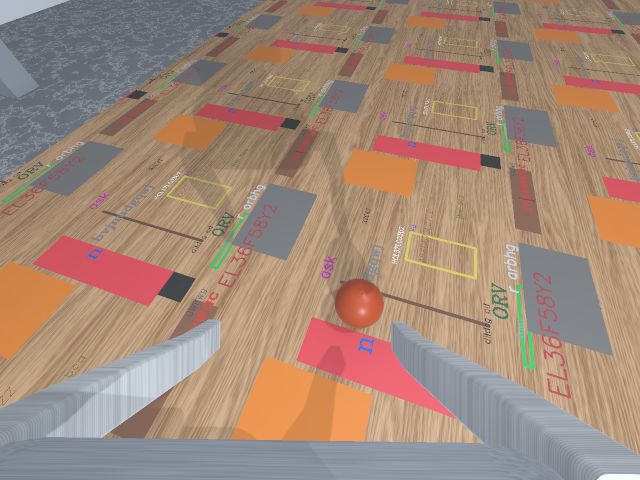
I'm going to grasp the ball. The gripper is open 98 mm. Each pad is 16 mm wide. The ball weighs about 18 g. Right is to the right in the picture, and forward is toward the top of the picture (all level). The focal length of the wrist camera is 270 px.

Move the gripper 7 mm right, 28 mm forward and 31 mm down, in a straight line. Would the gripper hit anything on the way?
No
